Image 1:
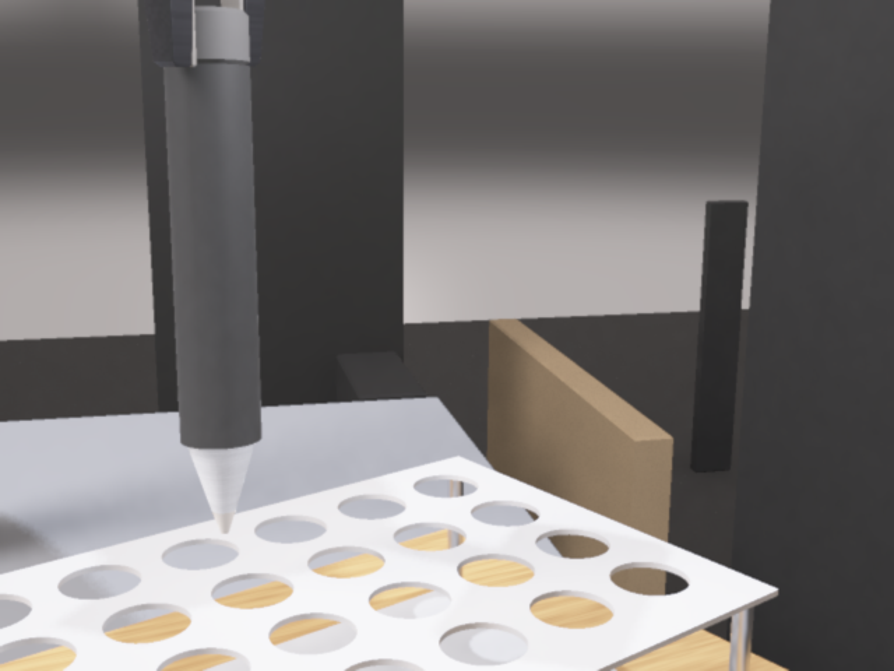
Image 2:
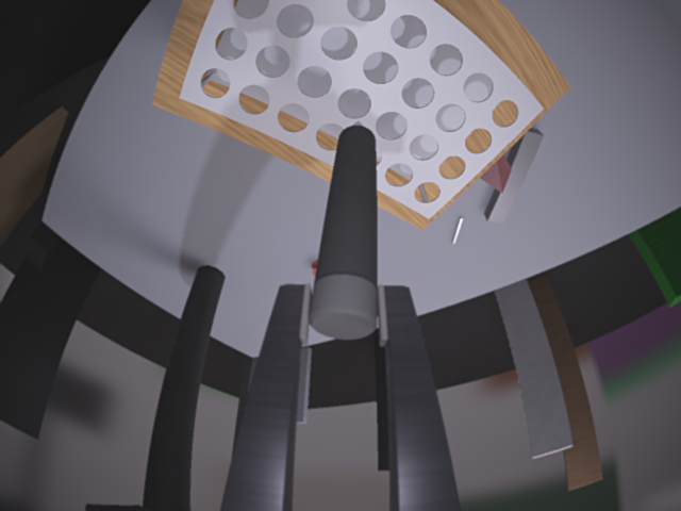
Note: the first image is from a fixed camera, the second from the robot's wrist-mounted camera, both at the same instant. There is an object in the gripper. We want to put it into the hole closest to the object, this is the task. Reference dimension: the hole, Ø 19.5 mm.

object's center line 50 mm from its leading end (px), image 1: (216, 321)
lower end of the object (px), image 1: (224, 533)
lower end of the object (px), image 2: (358, 122)
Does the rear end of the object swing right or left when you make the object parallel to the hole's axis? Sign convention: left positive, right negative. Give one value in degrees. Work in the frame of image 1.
0
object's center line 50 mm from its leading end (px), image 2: (354, 173)
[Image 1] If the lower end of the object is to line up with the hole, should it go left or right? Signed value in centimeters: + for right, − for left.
0.60
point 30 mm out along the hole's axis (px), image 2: (355, 123)
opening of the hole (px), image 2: (354, 103)
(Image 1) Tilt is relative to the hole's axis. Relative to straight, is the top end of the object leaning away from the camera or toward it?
It leans 4 degrees away from the camera.
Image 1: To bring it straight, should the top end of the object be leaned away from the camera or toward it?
Lean it 4 degrees toward the camera.
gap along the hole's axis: 1.44 cm
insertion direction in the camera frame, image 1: [-0.01, 0.97, 0.23]
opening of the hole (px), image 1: (252, 590)
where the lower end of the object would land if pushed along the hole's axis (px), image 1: (227, 589)
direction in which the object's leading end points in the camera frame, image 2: [0.08, -0.78, 0.62]
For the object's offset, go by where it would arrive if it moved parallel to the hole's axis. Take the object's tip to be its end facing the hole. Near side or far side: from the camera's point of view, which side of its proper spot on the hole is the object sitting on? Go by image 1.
Far side
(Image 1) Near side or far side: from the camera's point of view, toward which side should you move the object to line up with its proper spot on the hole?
Near side
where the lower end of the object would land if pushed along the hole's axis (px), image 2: (357, 112)
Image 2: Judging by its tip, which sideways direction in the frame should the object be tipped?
Left
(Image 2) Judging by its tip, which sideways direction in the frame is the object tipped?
Right
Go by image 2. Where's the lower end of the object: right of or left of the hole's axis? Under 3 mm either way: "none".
none
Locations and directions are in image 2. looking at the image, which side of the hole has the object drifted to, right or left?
right
